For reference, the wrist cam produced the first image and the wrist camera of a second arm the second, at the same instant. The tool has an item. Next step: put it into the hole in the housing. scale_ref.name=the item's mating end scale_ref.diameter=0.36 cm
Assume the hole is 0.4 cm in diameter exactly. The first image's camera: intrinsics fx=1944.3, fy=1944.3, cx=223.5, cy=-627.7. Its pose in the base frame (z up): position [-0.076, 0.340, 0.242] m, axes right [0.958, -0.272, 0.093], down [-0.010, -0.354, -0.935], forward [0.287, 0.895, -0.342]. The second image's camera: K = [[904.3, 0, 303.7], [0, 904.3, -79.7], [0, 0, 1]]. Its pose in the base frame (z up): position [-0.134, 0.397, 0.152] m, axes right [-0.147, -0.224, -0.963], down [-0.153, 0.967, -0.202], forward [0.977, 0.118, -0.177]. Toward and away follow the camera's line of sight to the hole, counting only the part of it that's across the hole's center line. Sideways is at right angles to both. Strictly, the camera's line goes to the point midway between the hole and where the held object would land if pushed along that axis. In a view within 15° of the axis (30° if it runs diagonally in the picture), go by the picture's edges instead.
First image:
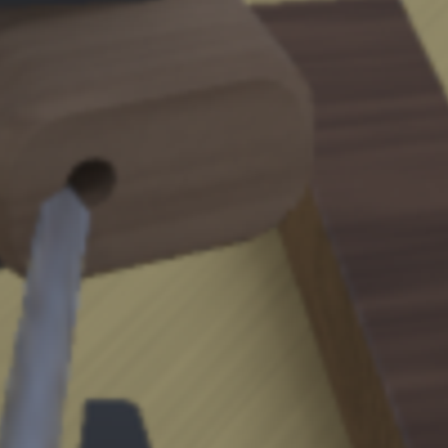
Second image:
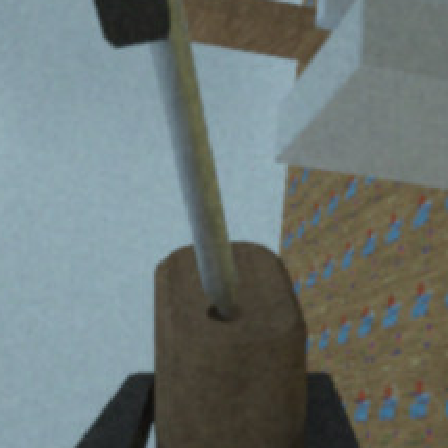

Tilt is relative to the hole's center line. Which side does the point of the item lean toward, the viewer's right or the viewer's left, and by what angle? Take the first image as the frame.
The viewer's right, 13°
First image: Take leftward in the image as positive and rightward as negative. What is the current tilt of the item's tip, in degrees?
-13°
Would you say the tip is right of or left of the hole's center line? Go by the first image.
left
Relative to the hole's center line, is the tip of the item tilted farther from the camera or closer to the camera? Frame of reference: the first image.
farther
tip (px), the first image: [67, 190]
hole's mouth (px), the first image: [90, 182]
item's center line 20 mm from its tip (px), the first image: [48, 314]
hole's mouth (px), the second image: [225, 312]
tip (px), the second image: [227, 318]
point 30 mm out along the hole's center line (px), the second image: [228, 38]
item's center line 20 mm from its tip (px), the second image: [197, 172]
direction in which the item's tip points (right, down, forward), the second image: [0.11, 0.89, 0.43]
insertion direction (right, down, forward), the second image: [-0.02, 1.00, 0.09]
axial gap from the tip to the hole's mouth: 0 mm
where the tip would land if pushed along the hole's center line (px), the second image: [227, 321]
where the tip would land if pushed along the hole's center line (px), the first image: [66, 188]
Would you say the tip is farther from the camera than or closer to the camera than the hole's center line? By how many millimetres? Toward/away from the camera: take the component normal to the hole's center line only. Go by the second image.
2 mm closer
